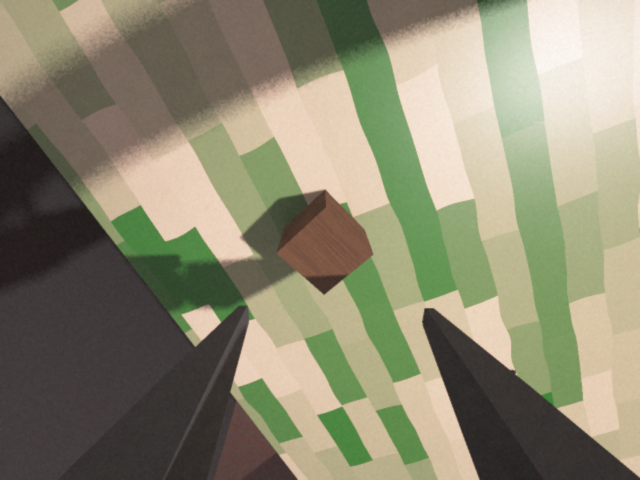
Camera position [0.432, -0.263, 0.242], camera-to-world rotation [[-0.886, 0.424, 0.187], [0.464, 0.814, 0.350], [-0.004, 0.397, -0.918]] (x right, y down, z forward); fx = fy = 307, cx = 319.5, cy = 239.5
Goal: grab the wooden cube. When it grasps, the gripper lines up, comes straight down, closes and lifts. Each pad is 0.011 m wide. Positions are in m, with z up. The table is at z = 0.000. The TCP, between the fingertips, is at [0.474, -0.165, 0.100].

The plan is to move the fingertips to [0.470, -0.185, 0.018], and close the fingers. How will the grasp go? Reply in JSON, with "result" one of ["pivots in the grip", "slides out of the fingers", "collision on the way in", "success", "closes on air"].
{"result": "success"}
